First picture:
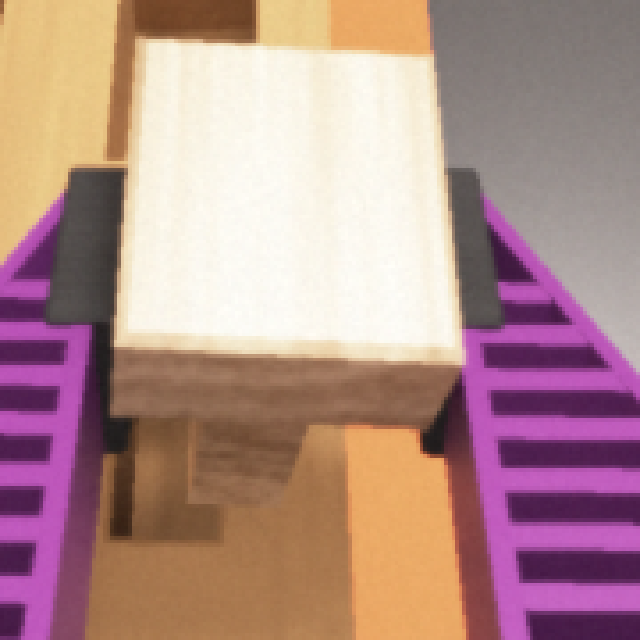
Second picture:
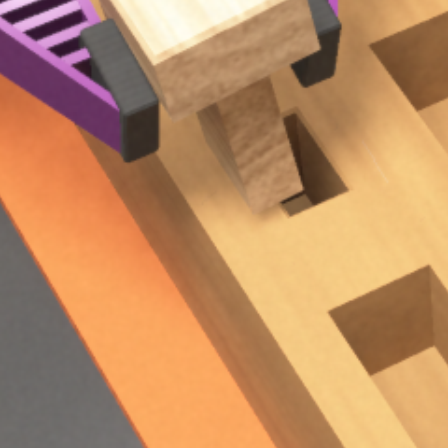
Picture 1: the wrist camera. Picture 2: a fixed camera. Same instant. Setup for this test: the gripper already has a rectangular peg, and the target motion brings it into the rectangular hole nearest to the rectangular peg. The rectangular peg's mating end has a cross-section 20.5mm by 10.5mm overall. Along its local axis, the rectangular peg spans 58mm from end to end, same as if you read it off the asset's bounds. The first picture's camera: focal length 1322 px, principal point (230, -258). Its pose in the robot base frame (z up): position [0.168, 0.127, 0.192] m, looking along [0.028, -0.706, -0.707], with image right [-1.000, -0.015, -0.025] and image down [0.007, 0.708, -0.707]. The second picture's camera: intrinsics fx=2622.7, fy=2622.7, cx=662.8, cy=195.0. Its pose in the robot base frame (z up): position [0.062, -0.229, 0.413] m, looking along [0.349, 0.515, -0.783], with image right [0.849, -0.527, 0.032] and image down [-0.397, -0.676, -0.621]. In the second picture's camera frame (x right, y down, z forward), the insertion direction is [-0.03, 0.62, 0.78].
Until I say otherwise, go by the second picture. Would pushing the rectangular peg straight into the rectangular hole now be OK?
No. Swing the rectangular peg's top 6 degrees to the right and 2 degrees further from the camera, pivoting on its tip. Shift the rectangular peg 7.2 mm to the right and 3.8 mm further from the camera. Then push it straight in.
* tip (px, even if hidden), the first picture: (234, 411)
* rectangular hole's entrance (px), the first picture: (168, 431)
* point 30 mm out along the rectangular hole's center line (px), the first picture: (151, 334)
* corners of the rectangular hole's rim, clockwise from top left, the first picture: (123, 335), (222, 335), (218, 537), (109, 536)
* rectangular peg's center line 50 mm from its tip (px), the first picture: (279, 223)
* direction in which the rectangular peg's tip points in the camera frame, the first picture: [-0.08, 0.70, 0.71]
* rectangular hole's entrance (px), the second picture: (292, 161)
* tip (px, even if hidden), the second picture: (255, 168)
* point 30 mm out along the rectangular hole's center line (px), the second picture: (279, 57)
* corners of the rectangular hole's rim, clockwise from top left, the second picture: (236, 135), (295, 110), (349, 188), (289, 214)
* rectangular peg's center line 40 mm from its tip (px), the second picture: (212, 36)
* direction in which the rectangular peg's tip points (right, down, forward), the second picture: [0.06, 0.58, 0.82]
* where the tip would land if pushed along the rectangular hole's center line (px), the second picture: (256, 181)
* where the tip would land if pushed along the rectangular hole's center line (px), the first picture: (234, 423)
